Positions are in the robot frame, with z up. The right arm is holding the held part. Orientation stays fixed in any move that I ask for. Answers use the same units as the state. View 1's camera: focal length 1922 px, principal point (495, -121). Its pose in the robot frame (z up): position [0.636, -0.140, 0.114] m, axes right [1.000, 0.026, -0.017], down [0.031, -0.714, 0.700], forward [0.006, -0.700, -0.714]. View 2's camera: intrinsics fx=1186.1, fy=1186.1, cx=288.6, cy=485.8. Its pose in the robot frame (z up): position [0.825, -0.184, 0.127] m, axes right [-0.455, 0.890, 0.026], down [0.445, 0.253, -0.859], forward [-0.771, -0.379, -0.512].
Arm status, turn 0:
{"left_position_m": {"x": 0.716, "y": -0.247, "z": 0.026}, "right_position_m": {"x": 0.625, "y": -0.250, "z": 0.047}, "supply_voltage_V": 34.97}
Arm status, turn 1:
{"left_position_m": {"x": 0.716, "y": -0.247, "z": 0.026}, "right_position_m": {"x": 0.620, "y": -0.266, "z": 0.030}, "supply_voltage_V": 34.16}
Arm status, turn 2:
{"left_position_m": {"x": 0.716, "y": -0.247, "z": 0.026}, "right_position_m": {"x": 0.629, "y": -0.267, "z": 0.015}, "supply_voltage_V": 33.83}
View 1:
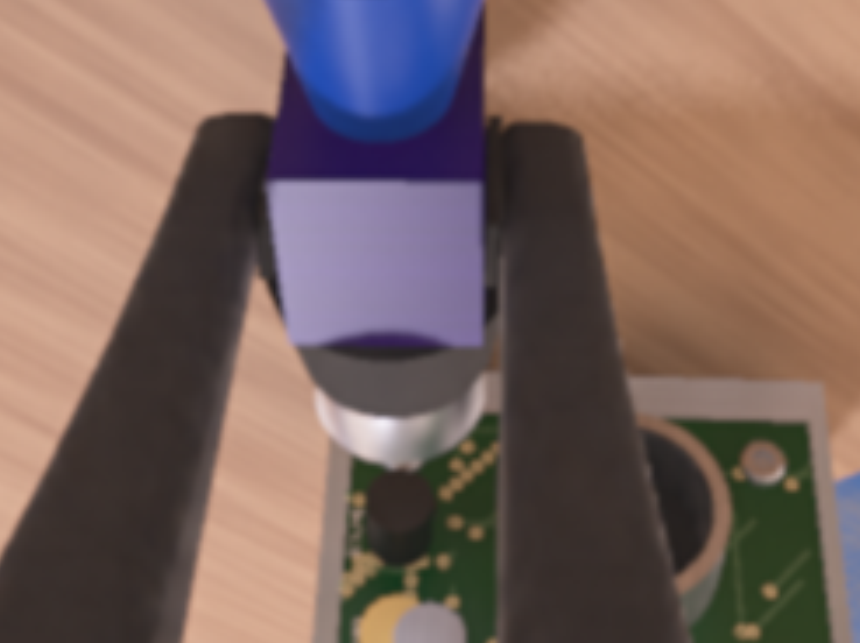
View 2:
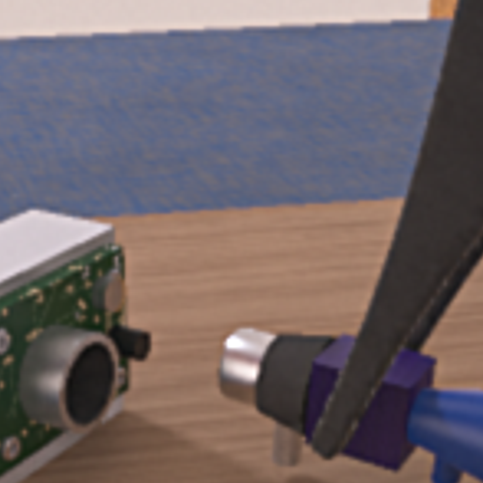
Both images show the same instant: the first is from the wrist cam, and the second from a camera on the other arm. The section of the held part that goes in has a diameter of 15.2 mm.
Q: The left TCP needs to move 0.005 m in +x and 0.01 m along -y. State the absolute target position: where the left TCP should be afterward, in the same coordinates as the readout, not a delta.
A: {"x": 0.721, "y": -0.257, "z": 0.026}

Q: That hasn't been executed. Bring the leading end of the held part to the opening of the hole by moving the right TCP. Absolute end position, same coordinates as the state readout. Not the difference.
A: {"x": 0.651, "y": -0.288, "z": 0.014}
